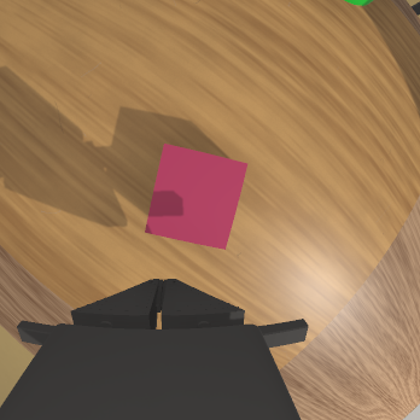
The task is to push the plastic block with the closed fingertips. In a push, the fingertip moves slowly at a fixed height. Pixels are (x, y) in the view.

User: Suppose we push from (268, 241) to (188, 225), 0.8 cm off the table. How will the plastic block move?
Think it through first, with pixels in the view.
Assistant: In the view, it goes mostly left.
The center of mass is at (194, 194).
The push's line passes below the center of mass.
Pushing left, below the center of mass, turns it clockwise.
Answer: It slides, and turns clockwise by about 55° (seen from above).
